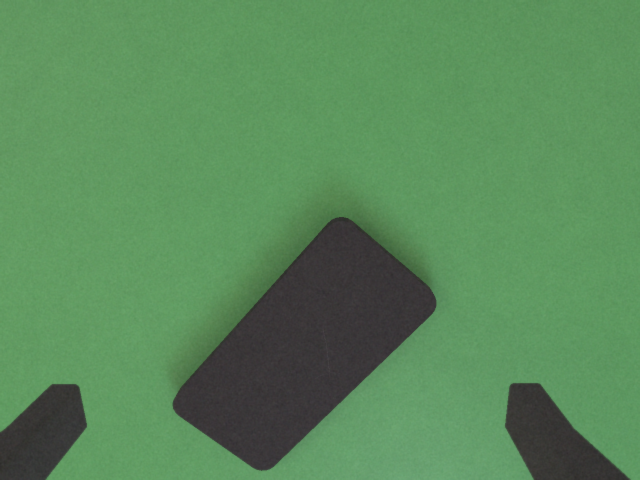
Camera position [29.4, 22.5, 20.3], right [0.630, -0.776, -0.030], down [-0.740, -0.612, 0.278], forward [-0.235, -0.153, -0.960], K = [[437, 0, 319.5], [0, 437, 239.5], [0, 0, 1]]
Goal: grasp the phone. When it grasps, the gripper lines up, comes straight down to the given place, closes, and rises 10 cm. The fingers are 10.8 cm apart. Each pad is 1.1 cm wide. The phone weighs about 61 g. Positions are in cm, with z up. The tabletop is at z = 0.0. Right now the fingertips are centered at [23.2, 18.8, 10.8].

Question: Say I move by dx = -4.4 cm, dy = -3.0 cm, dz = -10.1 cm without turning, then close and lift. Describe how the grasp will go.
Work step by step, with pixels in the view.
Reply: Open fingertips: [198, 366] and [408, 366]
Their height above the table: 0.6 cm
Way in: a finger hits the phone at [197, 379].
Answer: A finger hits the phone on the way in.

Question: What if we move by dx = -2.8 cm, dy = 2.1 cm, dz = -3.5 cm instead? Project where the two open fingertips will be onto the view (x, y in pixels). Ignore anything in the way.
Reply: [47, 358] and [362, 357]

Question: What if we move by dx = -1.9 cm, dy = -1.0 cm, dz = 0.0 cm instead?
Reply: [81, 471] and [481, 473]

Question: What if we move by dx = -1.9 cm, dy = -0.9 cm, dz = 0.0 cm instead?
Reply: [77, 470] and [477, 472]

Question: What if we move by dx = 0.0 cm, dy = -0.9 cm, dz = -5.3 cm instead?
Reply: [180, 328] and [468, 326]

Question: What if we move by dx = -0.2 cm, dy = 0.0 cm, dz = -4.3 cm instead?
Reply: [148, 331] and [455, 329]
